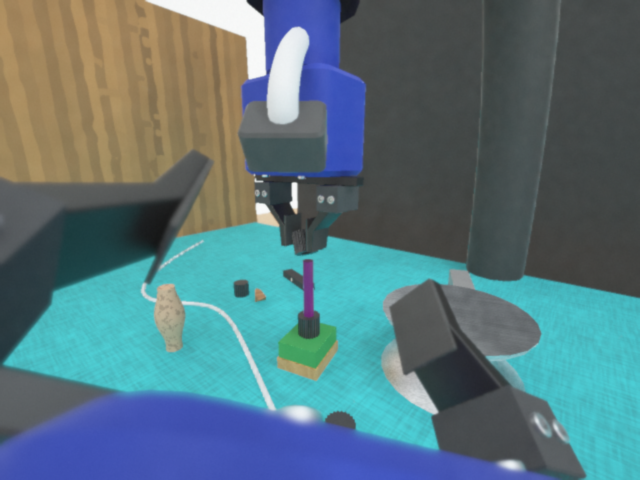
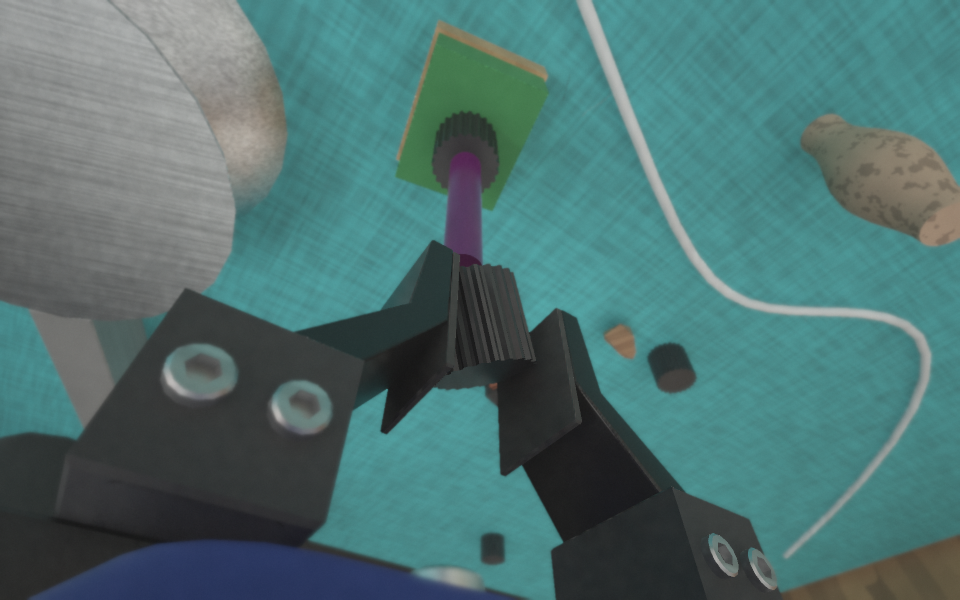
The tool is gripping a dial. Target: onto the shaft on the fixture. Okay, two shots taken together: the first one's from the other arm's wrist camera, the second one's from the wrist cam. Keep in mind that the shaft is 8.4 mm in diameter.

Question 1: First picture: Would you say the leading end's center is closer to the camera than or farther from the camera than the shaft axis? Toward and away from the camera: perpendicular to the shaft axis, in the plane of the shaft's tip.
closer
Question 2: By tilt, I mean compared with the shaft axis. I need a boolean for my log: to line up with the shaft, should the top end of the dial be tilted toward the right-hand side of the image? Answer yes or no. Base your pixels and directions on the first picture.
yes
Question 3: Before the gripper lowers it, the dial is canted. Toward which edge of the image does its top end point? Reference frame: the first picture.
Left
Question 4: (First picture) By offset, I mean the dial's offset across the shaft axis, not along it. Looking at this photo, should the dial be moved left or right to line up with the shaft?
It should be moved right.
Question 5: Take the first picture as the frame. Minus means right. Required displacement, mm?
-1.0 mm
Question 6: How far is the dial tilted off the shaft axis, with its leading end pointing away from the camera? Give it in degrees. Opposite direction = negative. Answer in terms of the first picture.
-29
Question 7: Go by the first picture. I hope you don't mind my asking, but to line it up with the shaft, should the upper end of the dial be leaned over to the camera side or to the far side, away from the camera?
Camera side
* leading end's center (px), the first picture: (306, 253)
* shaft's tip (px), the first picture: (308, 260)
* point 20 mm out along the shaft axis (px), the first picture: (307, 235)
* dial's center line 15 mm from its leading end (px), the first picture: (303, 234)
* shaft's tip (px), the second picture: (462, 271)
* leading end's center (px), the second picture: (465, 287)
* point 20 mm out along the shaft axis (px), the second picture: (460, 344)
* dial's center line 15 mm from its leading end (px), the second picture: (482, 364)
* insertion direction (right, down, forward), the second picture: [-0.01, -0.65, 0.76]
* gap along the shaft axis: 6.6 mm
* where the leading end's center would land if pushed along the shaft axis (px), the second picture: (466, 265)
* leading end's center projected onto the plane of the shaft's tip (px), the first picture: (306, 261)
